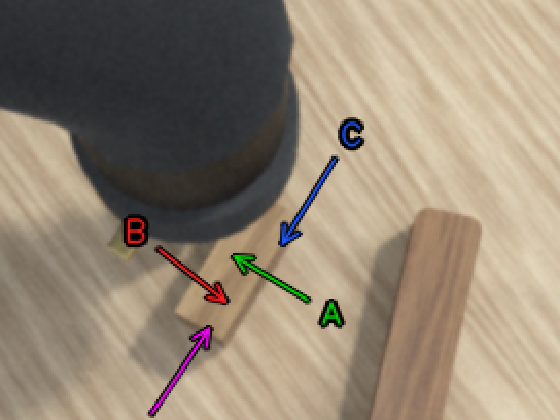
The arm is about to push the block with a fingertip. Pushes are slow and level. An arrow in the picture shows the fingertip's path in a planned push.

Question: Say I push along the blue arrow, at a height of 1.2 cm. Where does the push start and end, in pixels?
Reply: From [334, 158] to [283, 242]

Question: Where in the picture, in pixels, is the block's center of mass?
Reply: [238, 269]

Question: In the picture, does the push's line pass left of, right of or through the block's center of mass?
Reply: Right of it

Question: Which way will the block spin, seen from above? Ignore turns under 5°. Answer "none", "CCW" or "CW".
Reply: CW
